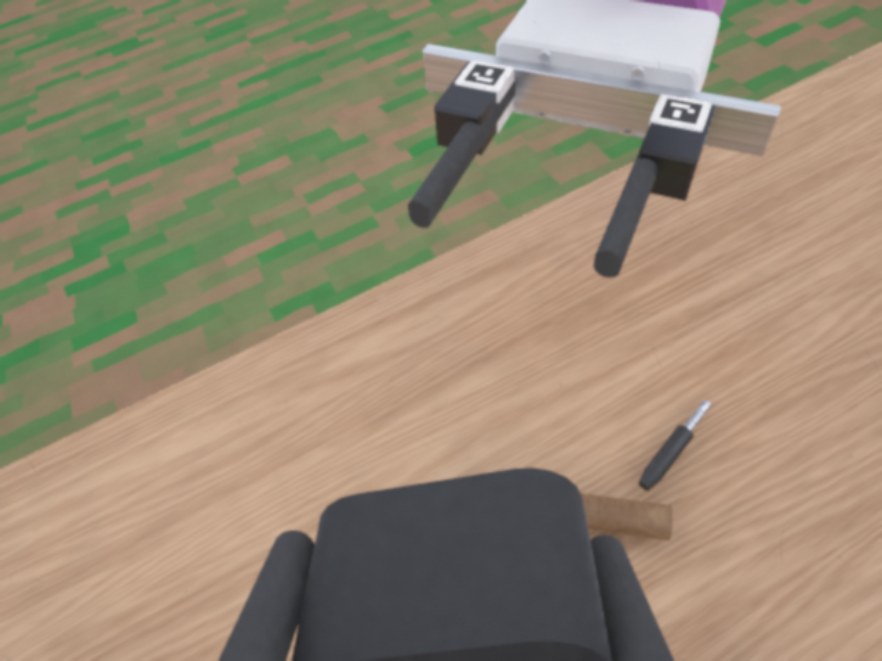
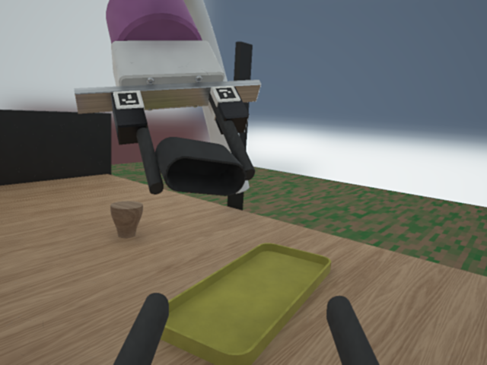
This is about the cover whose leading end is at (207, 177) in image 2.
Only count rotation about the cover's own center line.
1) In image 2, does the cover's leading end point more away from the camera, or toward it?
Toward

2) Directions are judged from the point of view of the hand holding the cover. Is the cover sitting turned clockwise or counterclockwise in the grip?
Counterclockwise

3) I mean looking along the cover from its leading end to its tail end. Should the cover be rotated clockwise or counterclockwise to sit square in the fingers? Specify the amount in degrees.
Counterclockwise, 15°
